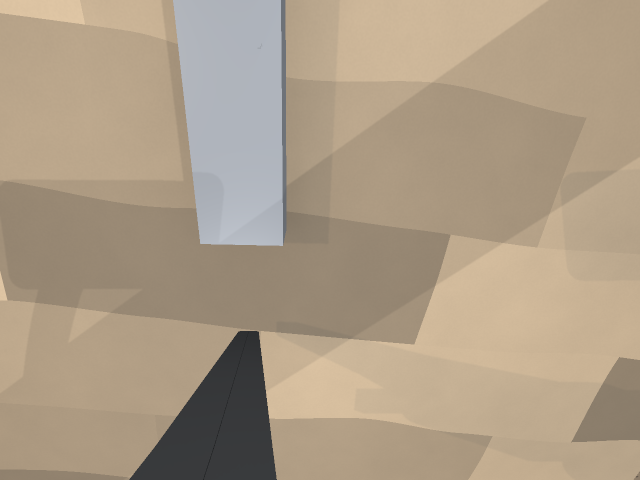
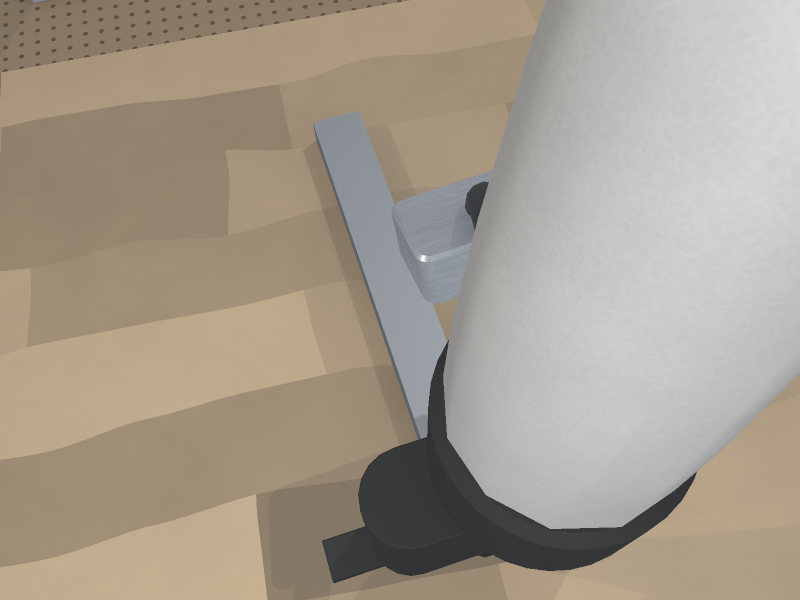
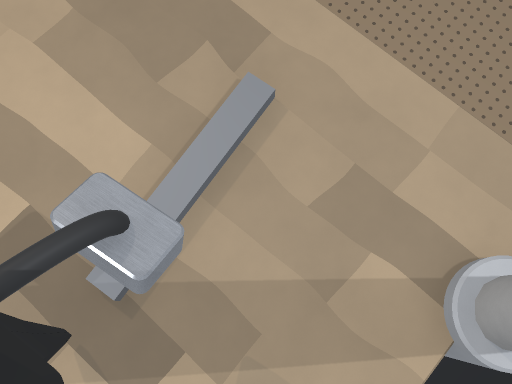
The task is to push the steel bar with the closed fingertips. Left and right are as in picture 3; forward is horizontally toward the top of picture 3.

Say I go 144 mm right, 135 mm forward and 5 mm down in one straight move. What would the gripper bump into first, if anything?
The steel bar
